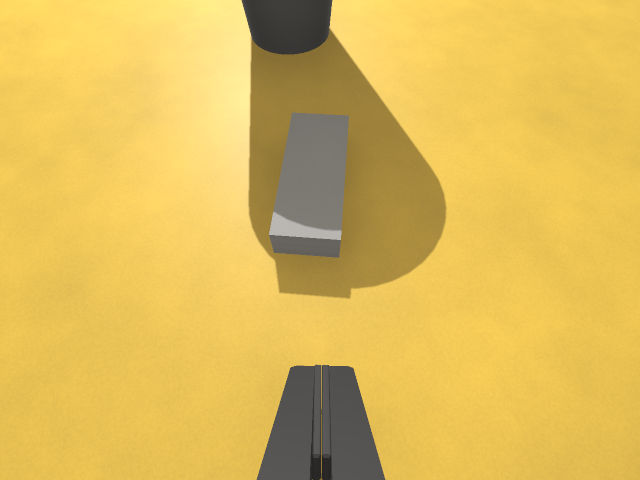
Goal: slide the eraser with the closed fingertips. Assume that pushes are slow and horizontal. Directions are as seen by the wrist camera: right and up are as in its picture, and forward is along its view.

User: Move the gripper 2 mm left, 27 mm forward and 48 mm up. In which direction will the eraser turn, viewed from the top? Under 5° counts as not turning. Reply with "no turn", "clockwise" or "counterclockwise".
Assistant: no turn

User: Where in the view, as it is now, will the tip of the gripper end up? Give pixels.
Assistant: [315, 211]

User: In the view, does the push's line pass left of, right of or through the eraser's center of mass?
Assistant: Through it
